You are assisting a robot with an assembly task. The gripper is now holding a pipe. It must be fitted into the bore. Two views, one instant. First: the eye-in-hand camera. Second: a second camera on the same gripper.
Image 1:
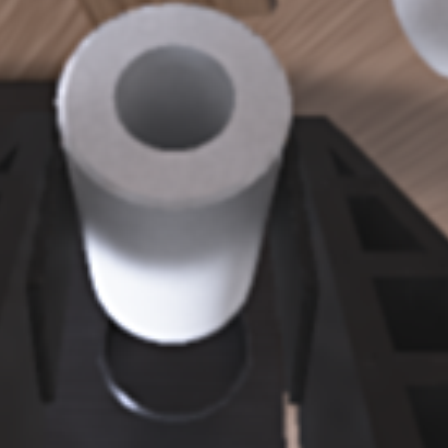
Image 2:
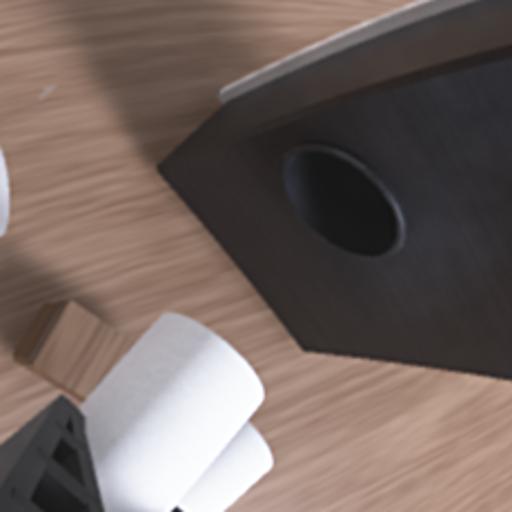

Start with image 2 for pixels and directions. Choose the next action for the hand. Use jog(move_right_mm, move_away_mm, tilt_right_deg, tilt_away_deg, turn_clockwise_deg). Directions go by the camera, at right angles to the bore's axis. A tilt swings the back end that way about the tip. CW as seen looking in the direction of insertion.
jog(-0.6, -0.2, 0, 0, 0)
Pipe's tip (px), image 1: (172, 263)
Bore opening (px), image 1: (175, 342)
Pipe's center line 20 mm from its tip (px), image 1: (173, 205)
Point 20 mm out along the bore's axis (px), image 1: (176, 308)
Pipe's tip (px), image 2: (210, 359)
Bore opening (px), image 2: (339, 205)
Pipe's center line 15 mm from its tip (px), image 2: (152, 426)
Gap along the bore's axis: 41 mm
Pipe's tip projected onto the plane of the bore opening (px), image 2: (341, 208)
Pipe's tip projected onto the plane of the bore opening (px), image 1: (172, 342)
